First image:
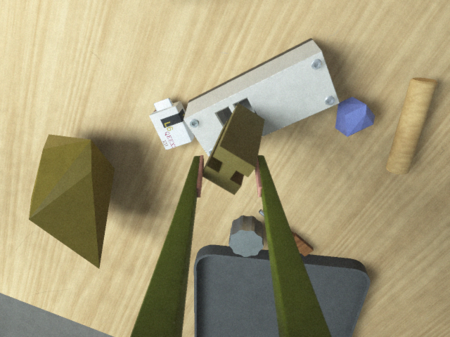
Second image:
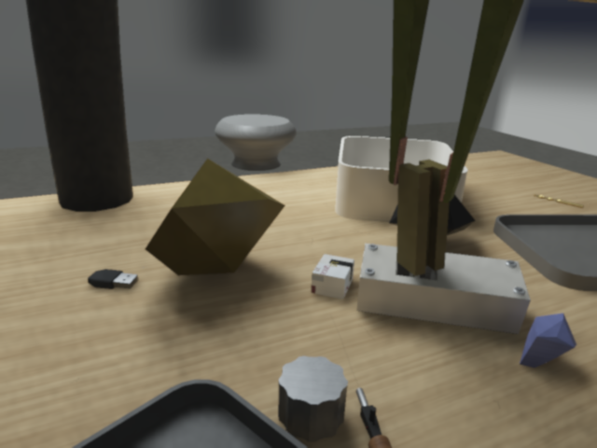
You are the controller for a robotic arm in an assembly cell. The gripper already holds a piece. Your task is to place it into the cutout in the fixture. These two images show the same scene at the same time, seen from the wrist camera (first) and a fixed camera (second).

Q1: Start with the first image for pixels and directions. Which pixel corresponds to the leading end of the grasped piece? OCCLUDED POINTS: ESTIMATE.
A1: (243,123)
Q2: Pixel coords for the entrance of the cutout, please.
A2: (239,120)
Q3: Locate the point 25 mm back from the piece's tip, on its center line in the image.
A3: (238,139)
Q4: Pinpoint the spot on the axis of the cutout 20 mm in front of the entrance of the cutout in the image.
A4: (239,134)
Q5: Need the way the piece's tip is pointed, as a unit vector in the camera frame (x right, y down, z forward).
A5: [0.18, -0.51, 0.84]
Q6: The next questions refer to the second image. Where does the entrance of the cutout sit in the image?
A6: (416,265)
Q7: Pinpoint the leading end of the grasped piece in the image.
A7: (420,264)
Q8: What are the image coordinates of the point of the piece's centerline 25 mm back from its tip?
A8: (421,228)
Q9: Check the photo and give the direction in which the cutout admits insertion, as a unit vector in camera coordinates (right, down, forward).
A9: [0.00, 0.84, 0.54]
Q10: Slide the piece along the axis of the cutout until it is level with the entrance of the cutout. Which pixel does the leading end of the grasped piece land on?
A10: (419,268)
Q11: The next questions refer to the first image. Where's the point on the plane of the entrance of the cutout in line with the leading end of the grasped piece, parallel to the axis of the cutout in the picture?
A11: (243,121)
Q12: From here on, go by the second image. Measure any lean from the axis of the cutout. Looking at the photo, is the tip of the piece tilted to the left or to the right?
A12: To the right.
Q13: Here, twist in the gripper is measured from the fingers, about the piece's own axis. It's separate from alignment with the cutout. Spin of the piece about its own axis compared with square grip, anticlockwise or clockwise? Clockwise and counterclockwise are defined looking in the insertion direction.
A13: Clockwise
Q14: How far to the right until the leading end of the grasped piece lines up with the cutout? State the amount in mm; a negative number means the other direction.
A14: -2.2
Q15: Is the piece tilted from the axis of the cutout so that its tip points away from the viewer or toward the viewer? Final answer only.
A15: Toward
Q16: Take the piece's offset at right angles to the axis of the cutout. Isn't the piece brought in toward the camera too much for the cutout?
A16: Yes
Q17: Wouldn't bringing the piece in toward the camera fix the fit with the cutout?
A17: No
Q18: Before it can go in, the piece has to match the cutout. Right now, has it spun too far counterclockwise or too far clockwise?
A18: counterclockwise
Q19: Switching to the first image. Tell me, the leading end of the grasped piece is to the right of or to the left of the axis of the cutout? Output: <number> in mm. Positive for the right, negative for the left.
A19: 2.7
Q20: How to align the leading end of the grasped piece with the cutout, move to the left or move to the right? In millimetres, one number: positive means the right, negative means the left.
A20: -2.7
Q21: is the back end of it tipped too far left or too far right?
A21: left
